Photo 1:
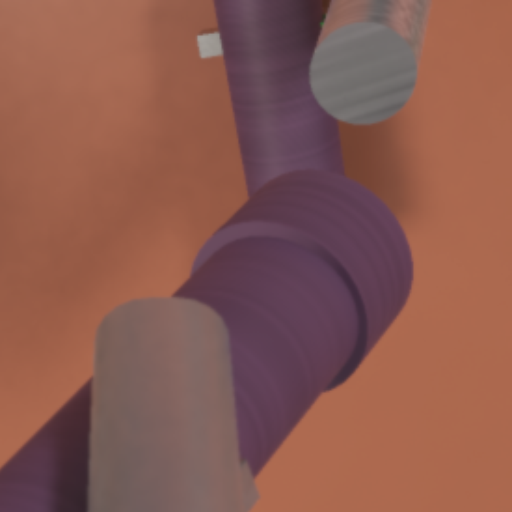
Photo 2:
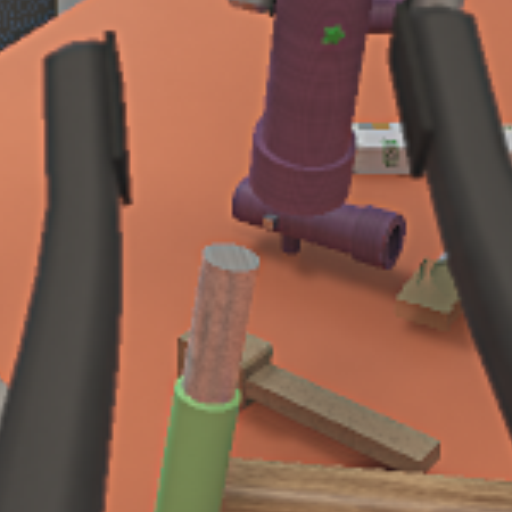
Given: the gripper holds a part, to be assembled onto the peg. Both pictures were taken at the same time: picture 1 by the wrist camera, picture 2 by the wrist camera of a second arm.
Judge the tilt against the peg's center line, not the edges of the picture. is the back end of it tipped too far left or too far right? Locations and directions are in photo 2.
left
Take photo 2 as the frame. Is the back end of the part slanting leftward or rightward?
It slants leftward.
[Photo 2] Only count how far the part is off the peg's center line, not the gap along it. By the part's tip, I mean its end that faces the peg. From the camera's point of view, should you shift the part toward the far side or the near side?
The far side
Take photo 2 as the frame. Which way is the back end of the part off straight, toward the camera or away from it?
Toward the camera, by 17°.
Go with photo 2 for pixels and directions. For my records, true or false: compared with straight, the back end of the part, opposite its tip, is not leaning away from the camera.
True
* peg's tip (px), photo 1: (362, 74)
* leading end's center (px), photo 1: (324, 256)
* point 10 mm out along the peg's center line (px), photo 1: (351, 118)
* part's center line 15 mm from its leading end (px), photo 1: (258, 331)
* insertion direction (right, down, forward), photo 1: [0.26, -0.69, 0.68]
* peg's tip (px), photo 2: (231, 257)
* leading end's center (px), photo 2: (299, 183)
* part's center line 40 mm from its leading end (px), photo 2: (322, 8)
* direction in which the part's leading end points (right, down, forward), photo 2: [-0.02, 0.83, 0.56]
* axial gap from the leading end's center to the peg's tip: 19.3 mm
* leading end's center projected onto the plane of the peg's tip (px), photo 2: (282, 272)
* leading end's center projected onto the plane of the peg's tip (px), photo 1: (348, 164)
